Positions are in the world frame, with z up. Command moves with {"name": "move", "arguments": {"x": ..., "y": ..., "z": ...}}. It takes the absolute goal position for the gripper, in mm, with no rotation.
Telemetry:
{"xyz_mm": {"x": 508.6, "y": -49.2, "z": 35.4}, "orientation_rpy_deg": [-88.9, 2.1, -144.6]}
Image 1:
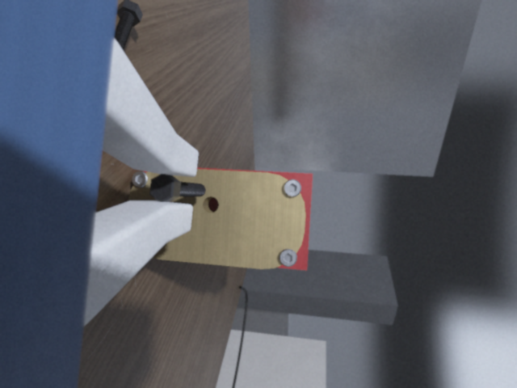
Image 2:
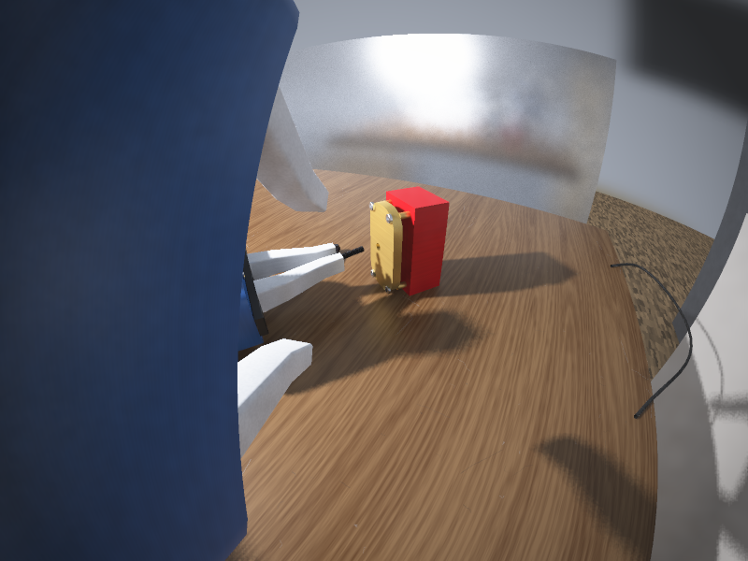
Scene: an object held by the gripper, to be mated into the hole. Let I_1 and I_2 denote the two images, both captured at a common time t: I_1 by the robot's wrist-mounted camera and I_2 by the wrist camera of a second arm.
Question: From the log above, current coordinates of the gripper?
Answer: {"x": 508.6, "y": -49.2, "z": 35.4}
